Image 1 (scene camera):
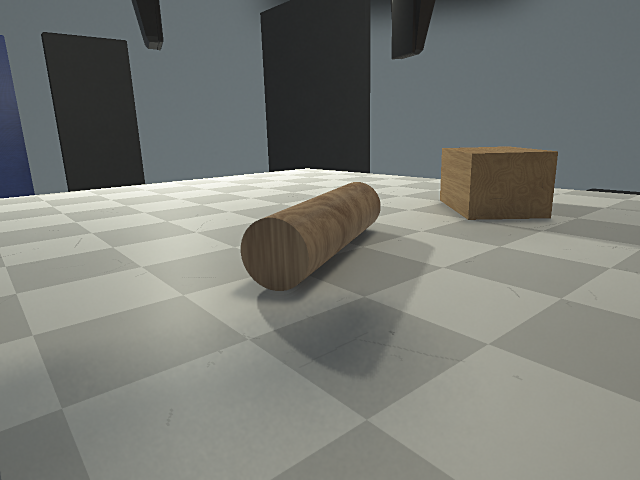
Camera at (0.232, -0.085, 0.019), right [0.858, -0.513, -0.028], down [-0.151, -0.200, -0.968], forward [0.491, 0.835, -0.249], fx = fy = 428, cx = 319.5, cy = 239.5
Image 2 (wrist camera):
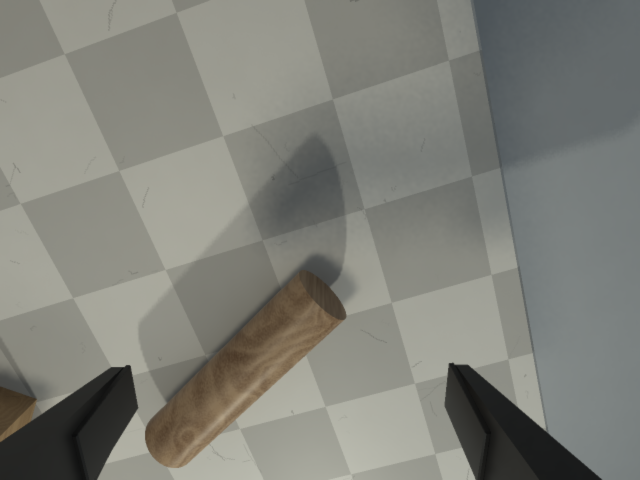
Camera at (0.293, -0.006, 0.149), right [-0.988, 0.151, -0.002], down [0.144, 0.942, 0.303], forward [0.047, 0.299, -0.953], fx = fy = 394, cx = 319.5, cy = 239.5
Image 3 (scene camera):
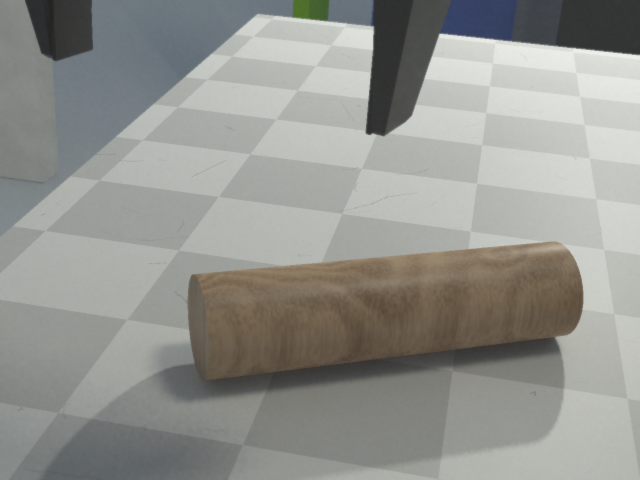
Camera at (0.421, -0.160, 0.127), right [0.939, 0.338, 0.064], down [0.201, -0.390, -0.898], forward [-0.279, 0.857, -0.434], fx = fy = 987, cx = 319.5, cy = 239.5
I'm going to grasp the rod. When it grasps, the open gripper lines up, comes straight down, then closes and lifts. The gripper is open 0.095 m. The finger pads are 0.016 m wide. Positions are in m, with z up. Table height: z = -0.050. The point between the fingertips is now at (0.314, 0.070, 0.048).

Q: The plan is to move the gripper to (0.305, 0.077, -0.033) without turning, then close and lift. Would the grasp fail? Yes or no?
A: Yes

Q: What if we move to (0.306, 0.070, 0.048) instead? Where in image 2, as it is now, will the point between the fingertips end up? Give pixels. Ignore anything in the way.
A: (317, 381)

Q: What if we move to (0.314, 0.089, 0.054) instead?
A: (299, 451)

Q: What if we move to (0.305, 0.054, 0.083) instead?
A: (307, 426)

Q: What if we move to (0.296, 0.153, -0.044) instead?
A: (357, 397)

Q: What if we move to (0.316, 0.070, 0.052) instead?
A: (284, 393)

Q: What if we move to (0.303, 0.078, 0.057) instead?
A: (331, 426)

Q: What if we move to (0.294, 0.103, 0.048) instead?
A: (369, 461)
